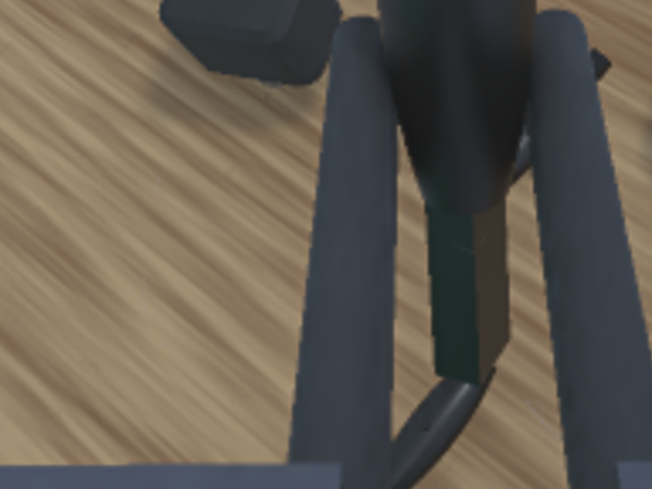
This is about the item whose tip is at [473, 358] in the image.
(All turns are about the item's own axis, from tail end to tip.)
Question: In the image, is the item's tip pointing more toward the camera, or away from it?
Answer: Away
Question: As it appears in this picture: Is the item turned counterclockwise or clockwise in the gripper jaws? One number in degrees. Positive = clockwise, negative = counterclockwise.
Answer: 24
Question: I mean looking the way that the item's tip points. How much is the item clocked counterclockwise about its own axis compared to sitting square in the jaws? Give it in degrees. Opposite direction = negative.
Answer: -24
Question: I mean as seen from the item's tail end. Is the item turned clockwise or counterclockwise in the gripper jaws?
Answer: Clockwise
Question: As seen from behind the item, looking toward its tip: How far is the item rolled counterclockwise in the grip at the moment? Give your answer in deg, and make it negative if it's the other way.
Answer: -24
